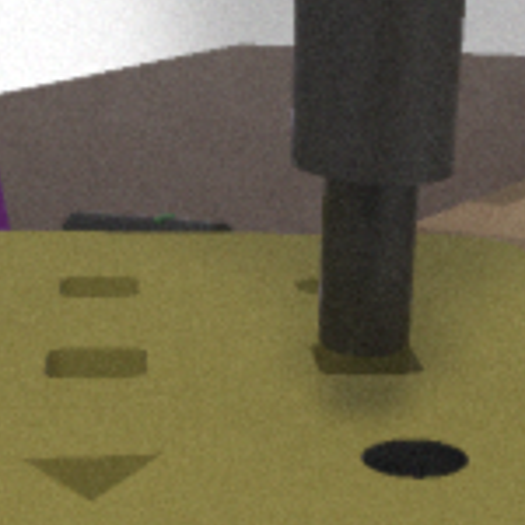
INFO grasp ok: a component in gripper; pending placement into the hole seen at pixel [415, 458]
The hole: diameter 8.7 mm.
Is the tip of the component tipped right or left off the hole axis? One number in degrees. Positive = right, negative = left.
-1.3
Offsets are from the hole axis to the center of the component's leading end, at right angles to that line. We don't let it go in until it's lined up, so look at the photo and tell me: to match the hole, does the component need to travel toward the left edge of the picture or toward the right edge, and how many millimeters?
Toward the right edge, 5 mm
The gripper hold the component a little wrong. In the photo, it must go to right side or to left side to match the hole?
Right side
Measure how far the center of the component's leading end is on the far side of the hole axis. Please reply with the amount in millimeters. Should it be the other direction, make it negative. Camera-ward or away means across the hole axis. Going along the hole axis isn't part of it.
7
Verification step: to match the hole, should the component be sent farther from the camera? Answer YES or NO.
NO
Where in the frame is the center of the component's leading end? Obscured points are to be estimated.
(363, 342)
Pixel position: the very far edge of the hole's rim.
(415, 438)
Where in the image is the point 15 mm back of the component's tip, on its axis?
(372, 165)
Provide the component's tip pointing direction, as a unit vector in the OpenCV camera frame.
[-0.11, 0.93, 0.35]
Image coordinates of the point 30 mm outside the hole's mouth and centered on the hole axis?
(430, 83)
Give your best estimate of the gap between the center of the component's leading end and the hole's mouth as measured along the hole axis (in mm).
7
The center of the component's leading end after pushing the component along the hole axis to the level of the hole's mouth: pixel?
(361, 424)
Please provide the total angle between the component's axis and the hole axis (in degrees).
2.1
